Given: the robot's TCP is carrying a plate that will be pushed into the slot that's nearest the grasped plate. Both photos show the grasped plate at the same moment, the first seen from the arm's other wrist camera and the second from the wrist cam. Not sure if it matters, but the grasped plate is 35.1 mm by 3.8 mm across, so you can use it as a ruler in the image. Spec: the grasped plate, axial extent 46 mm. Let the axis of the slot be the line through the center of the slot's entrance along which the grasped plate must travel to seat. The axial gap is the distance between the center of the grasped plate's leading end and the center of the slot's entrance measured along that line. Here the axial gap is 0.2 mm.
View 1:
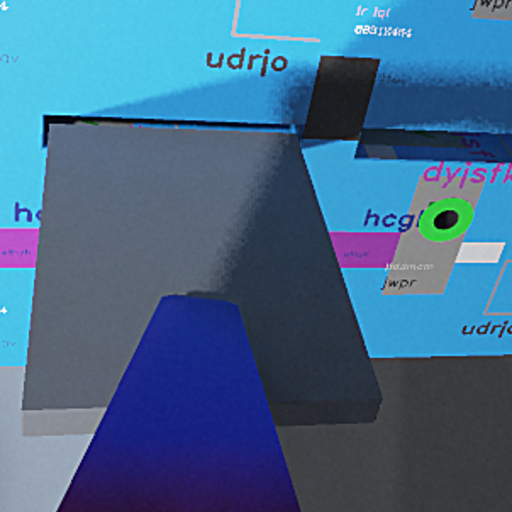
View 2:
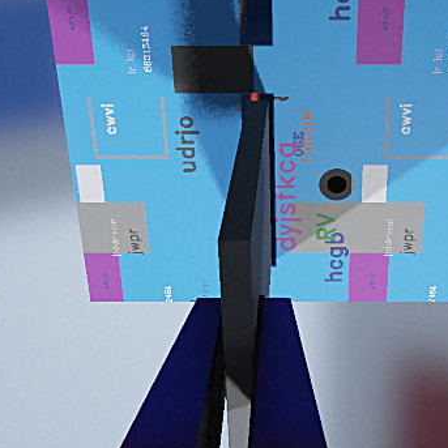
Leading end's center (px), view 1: (175, 138)
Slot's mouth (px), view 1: (176, 137)
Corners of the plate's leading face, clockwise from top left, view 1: (49, 122), (295, 132), (291, 152), (48, 144)
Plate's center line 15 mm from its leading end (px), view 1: (183, 207)
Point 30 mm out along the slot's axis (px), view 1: (195, 292)
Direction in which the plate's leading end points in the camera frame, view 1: [-0.16, -0.53, 0.84]
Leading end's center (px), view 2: (260, 186)
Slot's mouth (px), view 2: (259, 184)
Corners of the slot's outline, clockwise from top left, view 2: (241, 93), (273, 93), (275, 266), (247, 266)
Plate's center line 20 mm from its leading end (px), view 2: (253, 244)
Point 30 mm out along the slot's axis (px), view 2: (248, 280)
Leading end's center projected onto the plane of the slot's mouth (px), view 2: (260, 185)
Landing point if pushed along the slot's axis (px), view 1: (175, 137)

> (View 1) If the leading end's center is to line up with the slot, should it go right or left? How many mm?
0.2 mm right

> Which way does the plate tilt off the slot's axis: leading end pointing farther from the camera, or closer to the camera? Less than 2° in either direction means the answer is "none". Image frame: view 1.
none
